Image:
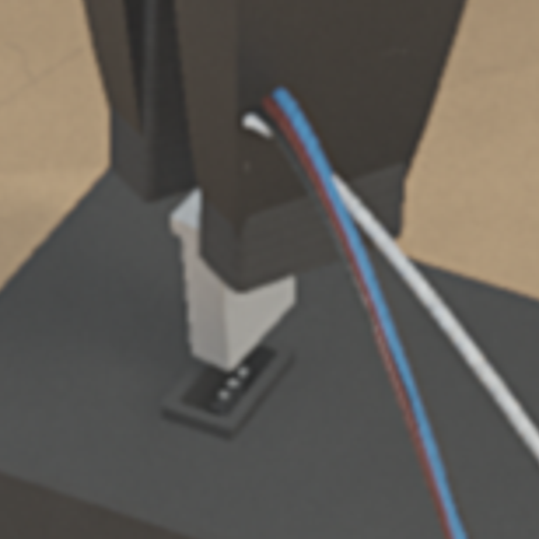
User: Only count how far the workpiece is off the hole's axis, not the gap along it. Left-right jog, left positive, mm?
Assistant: 1.2 mm
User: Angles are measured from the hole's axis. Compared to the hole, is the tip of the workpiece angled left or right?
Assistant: Right.
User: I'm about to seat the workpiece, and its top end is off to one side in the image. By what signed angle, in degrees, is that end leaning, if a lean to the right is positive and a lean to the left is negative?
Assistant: -4°
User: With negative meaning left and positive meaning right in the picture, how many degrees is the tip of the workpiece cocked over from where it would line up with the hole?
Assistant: 4°
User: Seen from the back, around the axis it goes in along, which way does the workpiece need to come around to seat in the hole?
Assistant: Counterclockwise
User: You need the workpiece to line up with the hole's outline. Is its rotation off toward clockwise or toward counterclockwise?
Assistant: It's off toward clockwise.
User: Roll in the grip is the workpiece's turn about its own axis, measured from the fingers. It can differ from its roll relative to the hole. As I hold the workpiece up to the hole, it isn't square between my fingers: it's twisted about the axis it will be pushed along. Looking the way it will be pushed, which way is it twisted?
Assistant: Counterclockwise
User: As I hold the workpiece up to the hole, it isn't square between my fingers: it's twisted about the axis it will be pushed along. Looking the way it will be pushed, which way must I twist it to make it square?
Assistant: Clockwise
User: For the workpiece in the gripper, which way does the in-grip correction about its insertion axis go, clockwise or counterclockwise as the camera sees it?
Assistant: clockwise
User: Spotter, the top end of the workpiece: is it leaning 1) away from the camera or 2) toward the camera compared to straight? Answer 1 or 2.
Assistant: 2
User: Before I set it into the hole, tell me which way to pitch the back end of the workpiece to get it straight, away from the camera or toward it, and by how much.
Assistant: Away from the camera by 10°
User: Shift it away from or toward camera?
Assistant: Toward
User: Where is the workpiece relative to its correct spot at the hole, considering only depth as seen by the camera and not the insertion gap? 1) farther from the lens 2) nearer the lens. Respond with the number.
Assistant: 1
